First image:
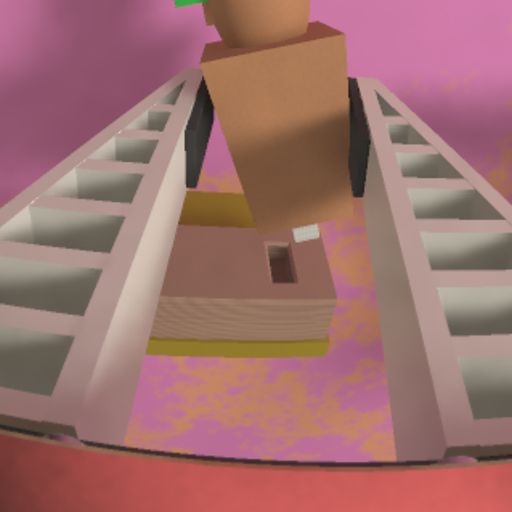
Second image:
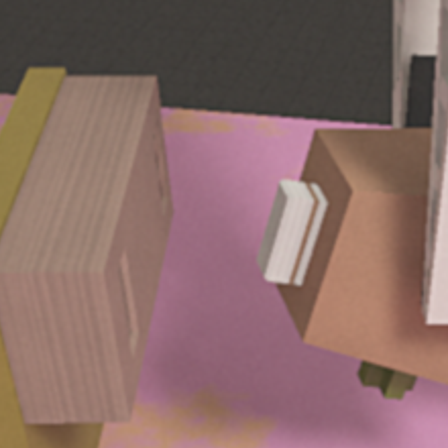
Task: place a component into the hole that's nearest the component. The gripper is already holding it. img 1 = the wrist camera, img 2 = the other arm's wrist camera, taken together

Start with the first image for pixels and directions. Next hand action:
Swing the component's tail end 21° right and 15° towards the camera, pivoting on its tip. Move the component 0.43 cm left and 1.35 cm away from the camera. Then slide it straight in.
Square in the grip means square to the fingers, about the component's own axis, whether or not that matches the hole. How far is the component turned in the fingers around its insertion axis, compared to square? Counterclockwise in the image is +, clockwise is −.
6°
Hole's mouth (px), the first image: (280, 261)
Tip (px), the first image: (304, 228)
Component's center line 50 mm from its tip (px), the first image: (265, 31)
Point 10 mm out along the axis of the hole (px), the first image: (285, 236)
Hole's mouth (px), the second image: (128, 303)
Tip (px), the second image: (271, 230)
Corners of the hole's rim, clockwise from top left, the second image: (124, 253), (137, 331), (132, 351), (119, 273)
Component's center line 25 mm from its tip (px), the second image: (406, 250)
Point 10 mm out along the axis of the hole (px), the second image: (186, 302)
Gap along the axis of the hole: 2.56 cm
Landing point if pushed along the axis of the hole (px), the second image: (116, 231)
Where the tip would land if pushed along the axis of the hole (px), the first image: (288, 297)
